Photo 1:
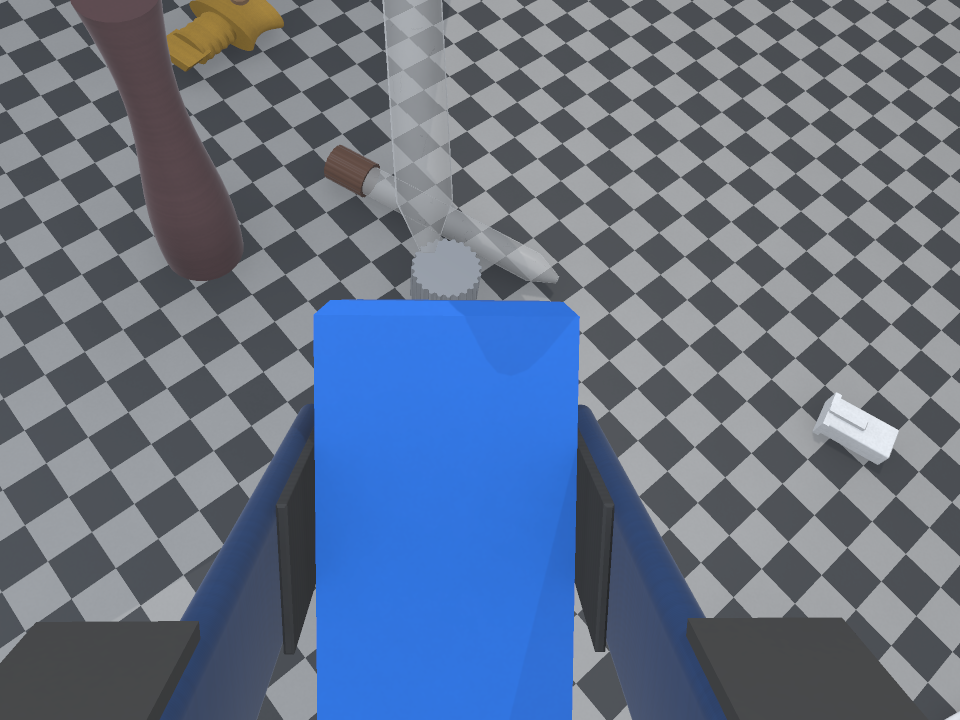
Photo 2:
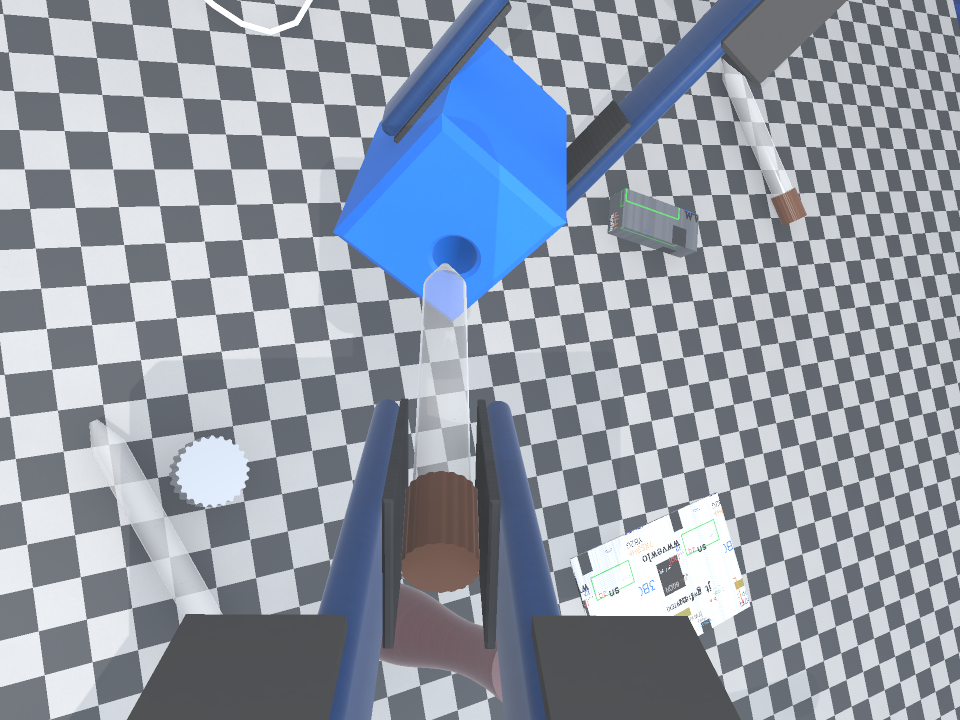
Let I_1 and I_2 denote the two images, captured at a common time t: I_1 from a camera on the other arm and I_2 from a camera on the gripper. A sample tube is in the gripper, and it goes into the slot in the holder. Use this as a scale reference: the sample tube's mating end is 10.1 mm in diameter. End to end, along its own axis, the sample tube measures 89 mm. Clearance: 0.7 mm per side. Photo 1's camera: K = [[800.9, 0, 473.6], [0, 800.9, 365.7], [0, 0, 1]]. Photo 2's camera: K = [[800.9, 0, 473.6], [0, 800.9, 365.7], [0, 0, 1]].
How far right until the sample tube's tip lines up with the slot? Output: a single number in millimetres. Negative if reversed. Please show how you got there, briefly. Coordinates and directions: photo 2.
Tip at (445, 267), slot at (454, 257)
Gap along the axis ≈ 8.5 mm
Pushed straight in, it lands at (449, 248)
Its miss has a component of 6.8 px left
Scale that way ≈ 3.97 px/mm
Offset = 6.8 / 3.97 = 1.7 mm
=> 1.7
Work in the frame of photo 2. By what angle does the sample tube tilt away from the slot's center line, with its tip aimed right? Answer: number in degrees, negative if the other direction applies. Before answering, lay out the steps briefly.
Tip at (445, 267)
50 mm back along its center line: (443, 404)
If it were straight, that would be at (415, 409)
The difference has a component of 25.7 px right
At about 5.13 px/mm, that's 25.7 / 5.13 = 5.0 mm
Its tail end leans asin(5.0 / 50) = 6° that way, so its tip points left
=> -6
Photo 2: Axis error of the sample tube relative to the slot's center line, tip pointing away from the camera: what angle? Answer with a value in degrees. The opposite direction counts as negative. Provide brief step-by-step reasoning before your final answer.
If it were straight, the sample tube would be seen about 34° from end-on
It's seen about 32° from end-on
Its tail end leans 34 - 32 = 2° closer to the camera, so its tip points farther from the camera
=> 2
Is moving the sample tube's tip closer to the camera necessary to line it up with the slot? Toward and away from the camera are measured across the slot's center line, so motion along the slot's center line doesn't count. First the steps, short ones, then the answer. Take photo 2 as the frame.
Photo 2: tip at (445, 267), slot at (454, 257)
Photo 1: tip at (427, 252), slot at (413, 299)
Let g be the gap along the axis, d the offset away from photo 2's camera, and s the offset to the right in photo 2
s ≈ -1.7 mm
In photo 2 it looks 2.8 mm out along the axis: 0.55 g + 0.84 d + 0.01 s = 2.8
In photo 1 it looks 8.5 mm out along the axis: 1.0 g = 8.5
Solving: g = 8.5 mm, d = -2.2 mm
=> No
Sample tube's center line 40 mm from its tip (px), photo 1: (413, 17)
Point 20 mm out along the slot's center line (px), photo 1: (413, 188)
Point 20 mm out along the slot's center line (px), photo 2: (445, 304)
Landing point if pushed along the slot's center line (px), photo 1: (427, 300)
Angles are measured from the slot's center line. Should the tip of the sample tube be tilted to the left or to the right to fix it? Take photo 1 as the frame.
The tip should be tilted to the left.
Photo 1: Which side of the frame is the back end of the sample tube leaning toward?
Left
